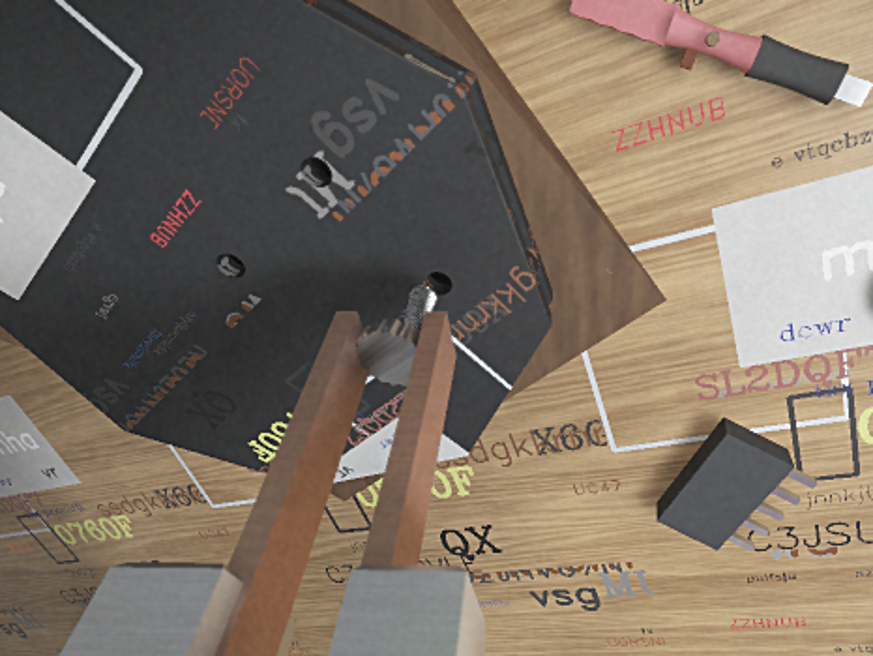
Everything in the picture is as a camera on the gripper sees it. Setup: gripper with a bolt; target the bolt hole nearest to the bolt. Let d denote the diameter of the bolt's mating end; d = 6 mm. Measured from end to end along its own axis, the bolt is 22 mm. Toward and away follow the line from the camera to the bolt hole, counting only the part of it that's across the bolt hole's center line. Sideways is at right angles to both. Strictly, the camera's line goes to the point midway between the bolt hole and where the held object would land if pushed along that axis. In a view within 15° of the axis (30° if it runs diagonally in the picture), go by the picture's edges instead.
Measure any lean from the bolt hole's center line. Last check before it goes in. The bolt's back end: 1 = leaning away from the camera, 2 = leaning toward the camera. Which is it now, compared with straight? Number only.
1
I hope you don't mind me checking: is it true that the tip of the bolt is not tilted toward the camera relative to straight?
No
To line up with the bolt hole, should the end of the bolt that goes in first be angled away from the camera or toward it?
away
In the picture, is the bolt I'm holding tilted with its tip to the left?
No
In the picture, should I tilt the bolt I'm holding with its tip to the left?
Yes
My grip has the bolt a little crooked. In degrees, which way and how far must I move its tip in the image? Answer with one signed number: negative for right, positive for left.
4°
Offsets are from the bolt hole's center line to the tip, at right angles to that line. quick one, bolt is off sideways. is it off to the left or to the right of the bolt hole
to the left
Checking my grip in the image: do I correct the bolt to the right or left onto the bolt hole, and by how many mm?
Right, 2.1 mm
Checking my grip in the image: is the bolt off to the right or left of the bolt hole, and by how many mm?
Left, 2.1 mm
